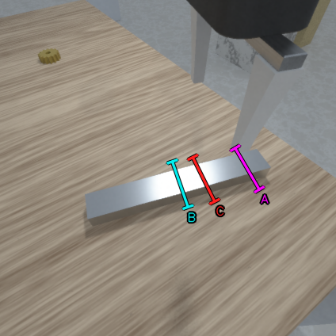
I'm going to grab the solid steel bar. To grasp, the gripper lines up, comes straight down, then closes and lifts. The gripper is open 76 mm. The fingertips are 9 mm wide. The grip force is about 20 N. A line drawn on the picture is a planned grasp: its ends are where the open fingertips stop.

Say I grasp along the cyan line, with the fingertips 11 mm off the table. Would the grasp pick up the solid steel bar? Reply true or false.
true
